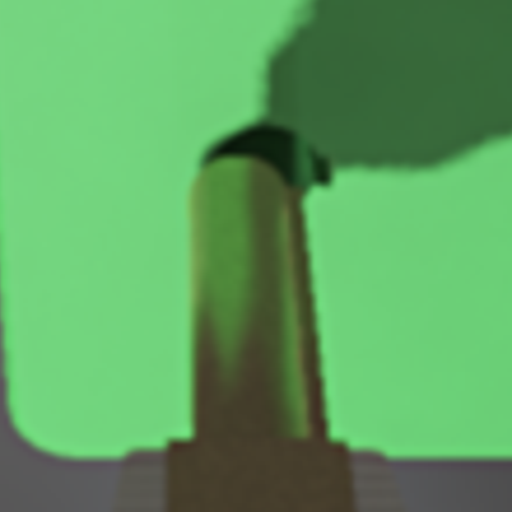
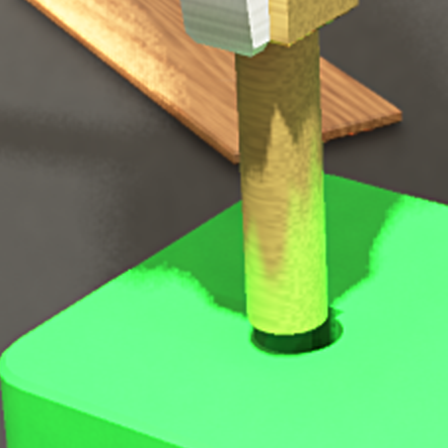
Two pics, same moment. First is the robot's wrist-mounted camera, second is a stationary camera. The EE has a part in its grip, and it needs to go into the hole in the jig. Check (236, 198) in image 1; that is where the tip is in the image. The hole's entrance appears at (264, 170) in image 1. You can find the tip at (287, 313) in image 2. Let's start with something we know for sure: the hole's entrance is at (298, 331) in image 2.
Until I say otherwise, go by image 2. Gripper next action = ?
Shift the part 1.6 mm right and 3.3 mm away from the camera. Then guide it straight in.
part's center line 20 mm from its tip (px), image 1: (242, 303)
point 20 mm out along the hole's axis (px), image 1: (273, 271)
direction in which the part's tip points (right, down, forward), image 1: [-0.01, -0.68, 0.73]
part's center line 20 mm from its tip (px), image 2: (282, 195)
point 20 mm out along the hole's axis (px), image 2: (294, 214)
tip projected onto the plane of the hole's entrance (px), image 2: (288, 342)
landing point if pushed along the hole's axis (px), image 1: (235, 174)
